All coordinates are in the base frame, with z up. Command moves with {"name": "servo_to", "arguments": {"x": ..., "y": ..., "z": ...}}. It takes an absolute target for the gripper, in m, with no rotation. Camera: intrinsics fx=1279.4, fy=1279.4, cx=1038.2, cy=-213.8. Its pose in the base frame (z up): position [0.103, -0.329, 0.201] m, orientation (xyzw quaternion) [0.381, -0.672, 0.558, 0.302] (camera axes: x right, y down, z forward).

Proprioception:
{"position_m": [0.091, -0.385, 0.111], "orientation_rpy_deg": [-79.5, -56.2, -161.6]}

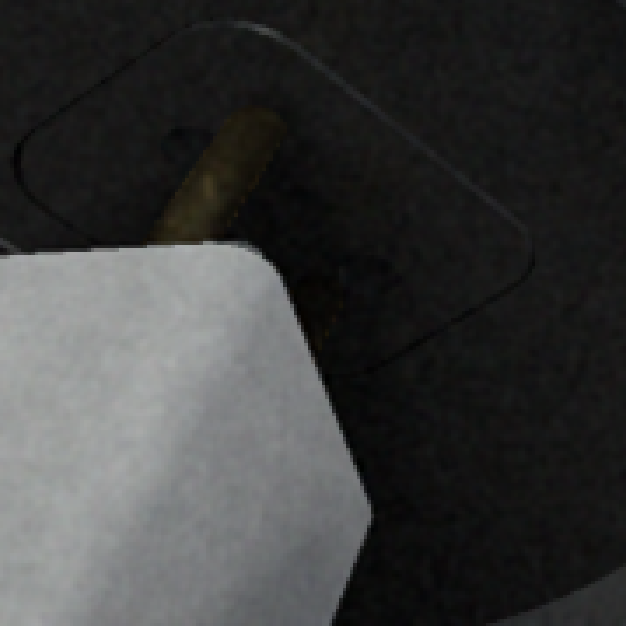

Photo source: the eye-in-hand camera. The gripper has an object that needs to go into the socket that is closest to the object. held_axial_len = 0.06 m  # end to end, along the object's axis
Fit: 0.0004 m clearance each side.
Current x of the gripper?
0.091 m
